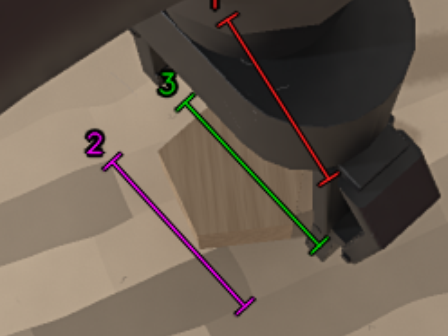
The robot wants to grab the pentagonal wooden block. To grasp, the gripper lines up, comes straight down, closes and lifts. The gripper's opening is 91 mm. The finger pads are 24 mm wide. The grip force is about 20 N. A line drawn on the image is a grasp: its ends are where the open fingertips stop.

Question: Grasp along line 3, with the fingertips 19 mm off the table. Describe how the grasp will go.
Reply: It's held firmly, and lifts cleanly.
